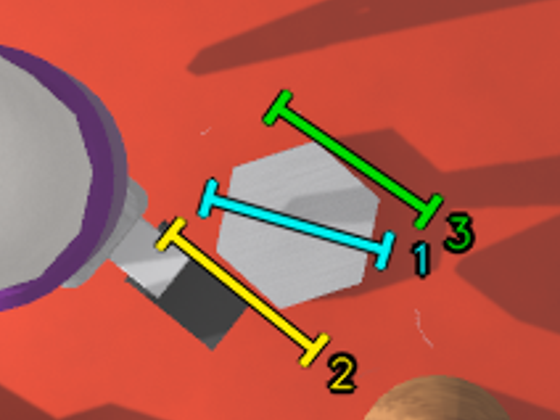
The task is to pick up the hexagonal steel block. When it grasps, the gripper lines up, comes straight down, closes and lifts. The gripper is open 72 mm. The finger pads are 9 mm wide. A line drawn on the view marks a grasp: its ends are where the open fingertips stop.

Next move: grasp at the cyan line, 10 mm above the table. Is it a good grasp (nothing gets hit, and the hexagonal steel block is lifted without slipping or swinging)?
Yes.
